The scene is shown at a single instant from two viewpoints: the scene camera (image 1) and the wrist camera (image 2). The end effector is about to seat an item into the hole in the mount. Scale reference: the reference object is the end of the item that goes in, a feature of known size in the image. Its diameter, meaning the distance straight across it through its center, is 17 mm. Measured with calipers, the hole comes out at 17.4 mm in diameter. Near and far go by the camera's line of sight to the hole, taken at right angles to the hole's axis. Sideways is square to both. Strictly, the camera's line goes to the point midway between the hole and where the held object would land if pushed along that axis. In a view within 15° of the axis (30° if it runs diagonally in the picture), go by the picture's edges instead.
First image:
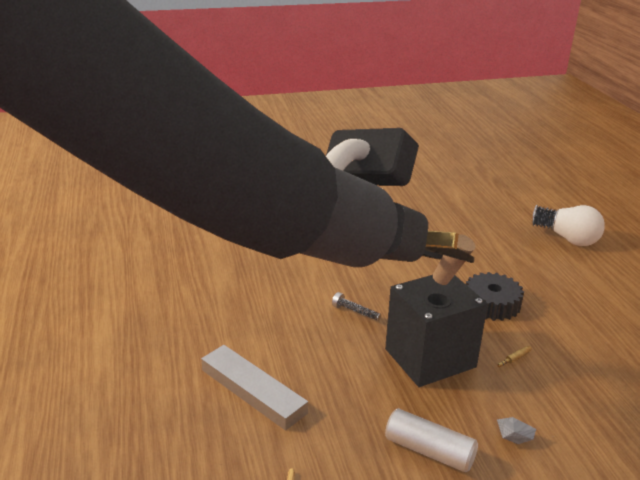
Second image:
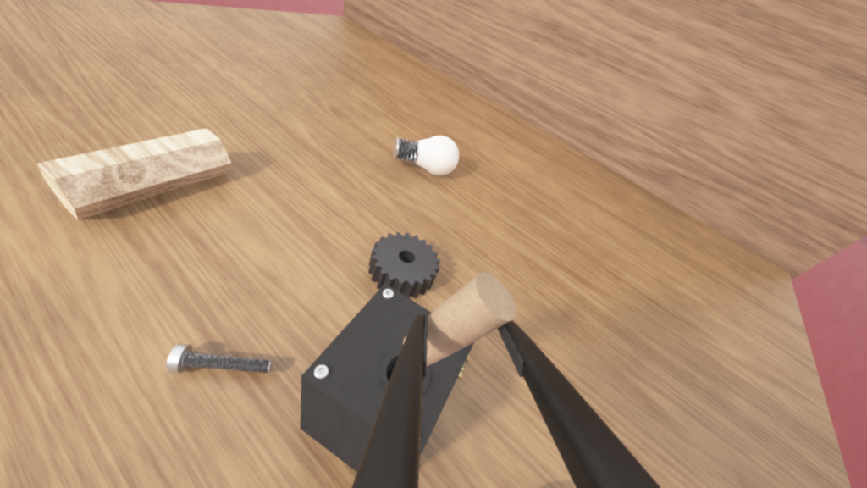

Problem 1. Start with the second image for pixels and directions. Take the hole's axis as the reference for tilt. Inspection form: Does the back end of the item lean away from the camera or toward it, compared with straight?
The back end leans 10.8° away from the camera.
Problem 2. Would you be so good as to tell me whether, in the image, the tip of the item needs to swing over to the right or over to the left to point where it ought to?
It needs to swing 19.1° over to the right.
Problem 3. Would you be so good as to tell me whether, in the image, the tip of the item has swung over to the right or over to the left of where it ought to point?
It has swung 19.1° over to the left.
